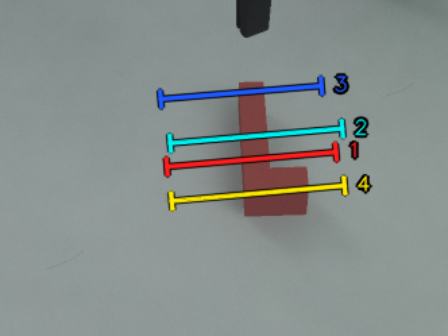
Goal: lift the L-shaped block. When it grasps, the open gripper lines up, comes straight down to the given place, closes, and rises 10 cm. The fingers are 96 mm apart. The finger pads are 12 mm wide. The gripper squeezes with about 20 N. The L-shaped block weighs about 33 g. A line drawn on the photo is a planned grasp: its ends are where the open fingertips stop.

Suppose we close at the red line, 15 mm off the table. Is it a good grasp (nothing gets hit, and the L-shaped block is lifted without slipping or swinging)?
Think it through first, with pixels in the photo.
Open fingertips: (166, 166) and (336, 152)
Way in: clear.
The fingers overlap it by 11 mm from their tips.
Width at the pads: 14 mm
Once gripped, the pads press on it head-on.
Weight: about 33 g
Center of mass: (261, 156), 5 mm horizontally from the middle of where it's gripped
The pads can hold that.
Answer: Yes
